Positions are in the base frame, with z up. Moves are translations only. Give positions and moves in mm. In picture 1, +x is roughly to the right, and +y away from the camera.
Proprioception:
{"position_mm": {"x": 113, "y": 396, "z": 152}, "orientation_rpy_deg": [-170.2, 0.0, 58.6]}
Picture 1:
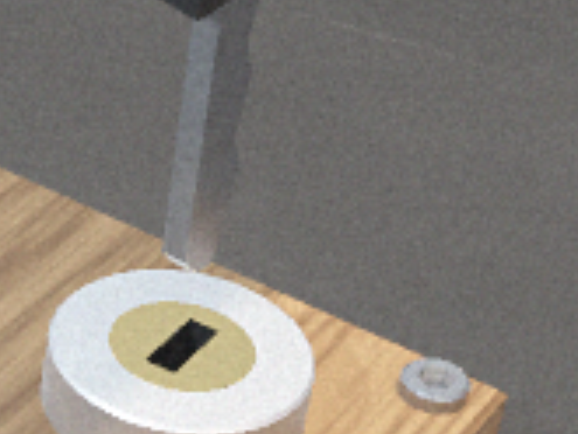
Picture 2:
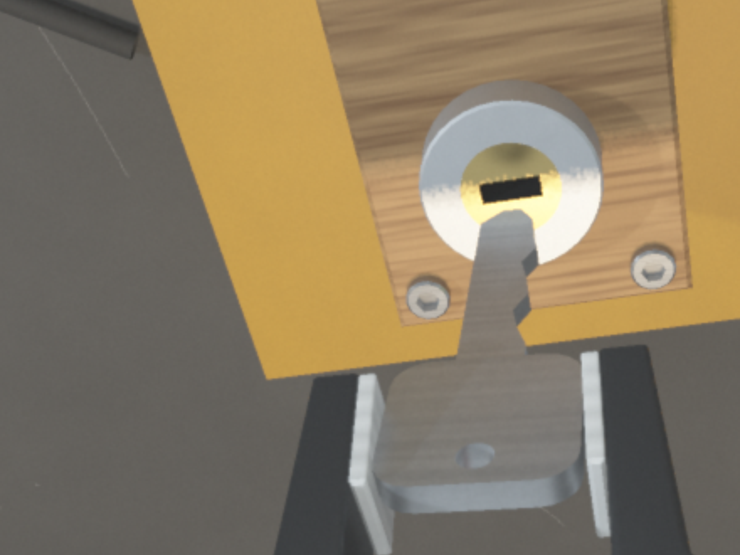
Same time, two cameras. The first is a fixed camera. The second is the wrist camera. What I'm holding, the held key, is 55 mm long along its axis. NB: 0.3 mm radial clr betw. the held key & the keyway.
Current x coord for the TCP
113 mm
